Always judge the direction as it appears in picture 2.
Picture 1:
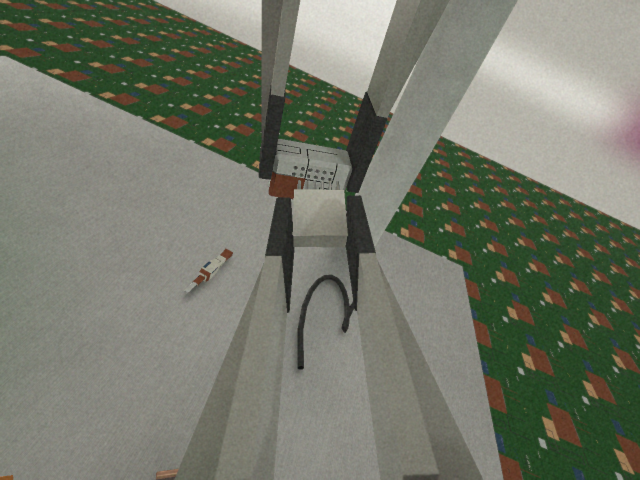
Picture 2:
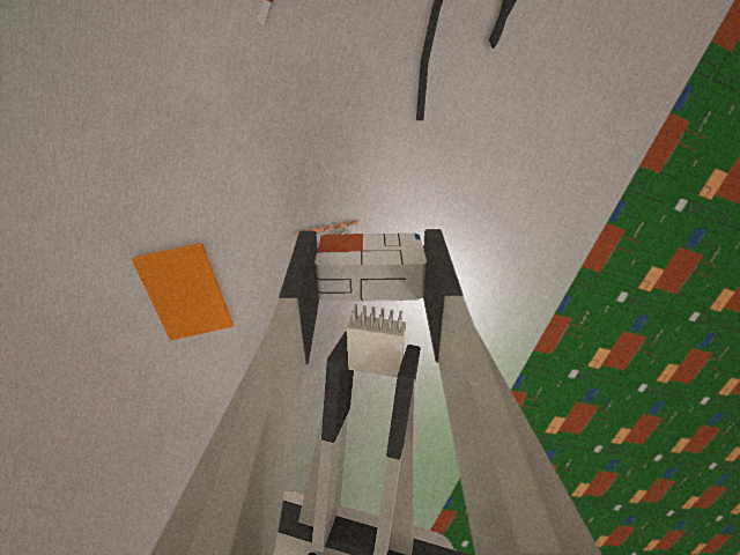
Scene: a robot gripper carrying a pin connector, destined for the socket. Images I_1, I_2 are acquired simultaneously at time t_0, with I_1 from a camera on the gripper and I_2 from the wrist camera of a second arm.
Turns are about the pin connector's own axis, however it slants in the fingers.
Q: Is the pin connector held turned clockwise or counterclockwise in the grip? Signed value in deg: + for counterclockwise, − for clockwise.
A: +4
